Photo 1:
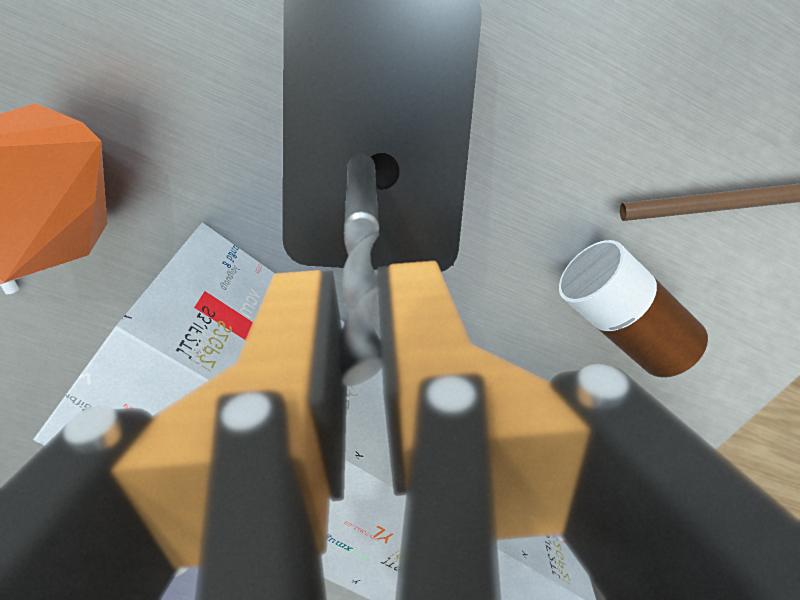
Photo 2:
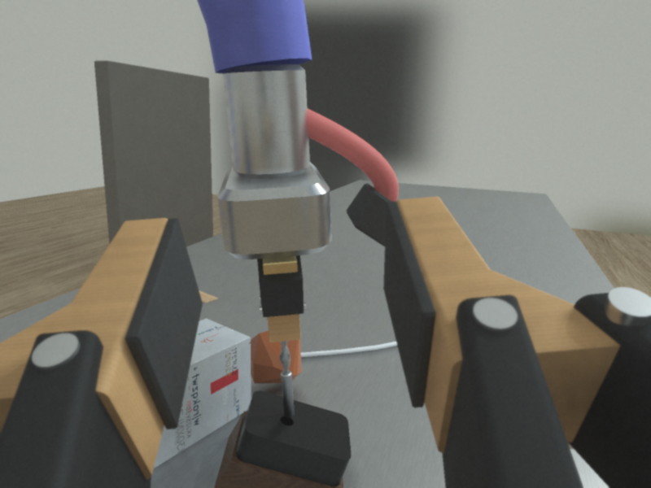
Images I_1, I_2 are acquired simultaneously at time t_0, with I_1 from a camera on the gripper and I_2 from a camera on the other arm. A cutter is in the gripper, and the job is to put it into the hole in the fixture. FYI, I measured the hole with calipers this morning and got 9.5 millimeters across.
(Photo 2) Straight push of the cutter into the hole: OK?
No. Swing the cutter's rear end 20 degrees right and 8 degrees away from the camera, pivoting on its leading end. Move the cutter 5.5 mm towards the camera. Then push it straight in.
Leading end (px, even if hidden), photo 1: (361, 166)
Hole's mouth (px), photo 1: (381, 171)
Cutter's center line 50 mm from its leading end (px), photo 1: (361, 271)
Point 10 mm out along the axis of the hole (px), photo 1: (380, 172)
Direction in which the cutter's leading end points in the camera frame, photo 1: [-0.06, -0.60, 0.80]
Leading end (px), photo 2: (289, 415)
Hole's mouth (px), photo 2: (286, 421)
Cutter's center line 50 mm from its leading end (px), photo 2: (284, 351)
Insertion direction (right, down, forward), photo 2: [-0.32, 0.92, 0.23]
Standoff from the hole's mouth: 1.2 mm
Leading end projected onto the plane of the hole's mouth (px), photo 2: (288, 416)
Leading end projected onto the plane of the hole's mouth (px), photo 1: (361, 166)
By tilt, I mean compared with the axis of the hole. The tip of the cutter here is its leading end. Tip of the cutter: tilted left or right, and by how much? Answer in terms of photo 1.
Left by 3°
